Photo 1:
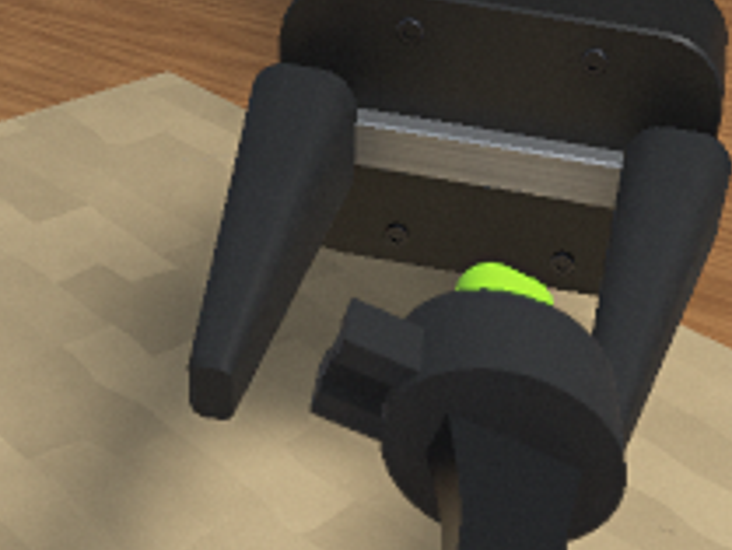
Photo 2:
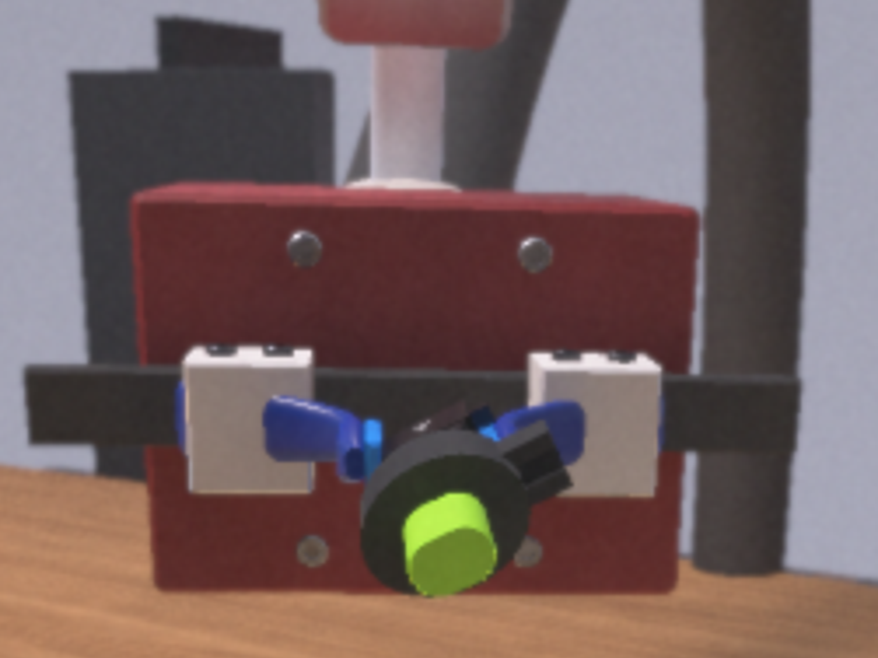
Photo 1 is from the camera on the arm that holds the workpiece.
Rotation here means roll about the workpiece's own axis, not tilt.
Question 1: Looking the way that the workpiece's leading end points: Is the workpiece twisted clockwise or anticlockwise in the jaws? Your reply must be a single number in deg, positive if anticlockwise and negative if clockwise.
-27

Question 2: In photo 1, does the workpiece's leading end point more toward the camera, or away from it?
Away
